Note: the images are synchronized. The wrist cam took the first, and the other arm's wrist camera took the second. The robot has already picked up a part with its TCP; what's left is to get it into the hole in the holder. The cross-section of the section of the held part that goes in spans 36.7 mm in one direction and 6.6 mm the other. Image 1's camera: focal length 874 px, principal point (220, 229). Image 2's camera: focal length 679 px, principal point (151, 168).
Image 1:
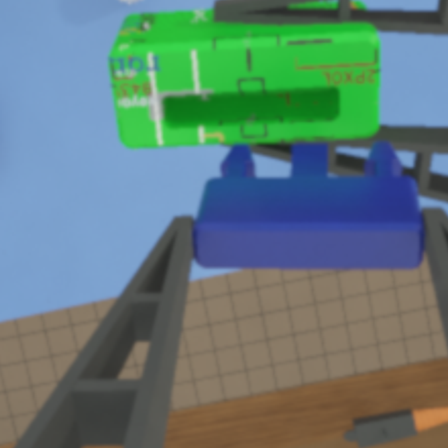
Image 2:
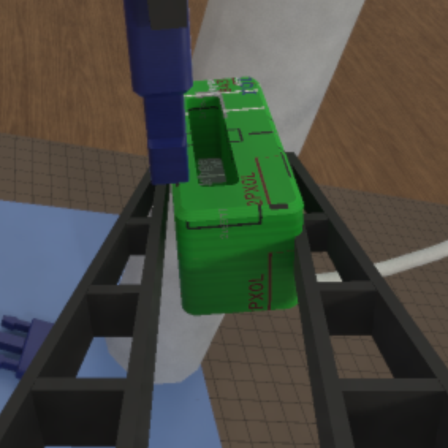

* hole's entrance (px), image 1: (250, 107)
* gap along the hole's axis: 7 mm
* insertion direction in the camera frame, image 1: [0.03, -0.51, 0.86]
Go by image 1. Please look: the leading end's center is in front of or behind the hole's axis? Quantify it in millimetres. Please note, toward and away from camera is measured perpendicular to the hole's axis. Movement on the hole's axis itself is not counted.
9 mm behind
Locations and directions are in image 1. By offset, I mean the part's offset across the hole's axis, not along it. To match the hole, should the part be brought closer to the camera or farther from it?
Closer
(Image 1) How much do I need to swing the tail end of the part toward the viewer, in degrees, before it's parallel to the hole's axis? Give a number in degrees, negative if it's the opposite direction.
0.0
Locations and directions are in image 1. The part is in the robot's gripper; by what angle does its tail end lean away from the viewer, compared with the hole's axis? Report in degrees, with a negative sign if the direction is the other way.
0.0
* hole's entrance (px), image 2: (210, 136)
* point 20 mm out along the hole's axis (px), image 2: (206, 48)
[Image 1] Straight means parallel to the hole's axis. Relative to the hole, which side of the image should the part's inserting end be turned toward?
Left
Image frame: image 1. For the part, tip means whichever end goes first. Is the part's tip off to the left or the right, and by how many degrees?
The right, 4.3°
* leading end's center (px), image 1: (310, 157)
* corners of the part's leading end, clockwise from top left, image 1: (232, 143), (390, 141), (389, 170), (233, 171)
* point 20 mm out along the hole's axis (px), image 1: (250, 148)
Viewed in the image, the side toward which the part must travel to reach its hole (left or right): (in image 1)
Left
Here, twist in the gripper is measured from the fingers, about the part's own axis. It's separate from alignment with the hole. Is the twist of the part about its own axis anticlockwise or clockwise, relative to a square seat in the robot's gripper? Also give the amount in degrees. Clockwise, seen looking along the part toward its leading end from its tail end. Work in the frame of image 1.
0.7° clockwise
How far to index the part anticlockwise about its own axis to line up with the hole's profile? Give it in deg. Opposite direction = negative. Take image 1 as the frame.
0.4
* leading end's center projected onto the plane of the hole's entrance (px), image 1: (308, 143)
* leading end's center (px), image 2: (167, 141)
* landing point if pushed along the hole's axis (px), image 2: (169, 170)
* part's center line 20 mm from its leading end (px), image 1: (308, 203)
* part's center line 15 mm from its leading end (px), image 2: (161, 68)
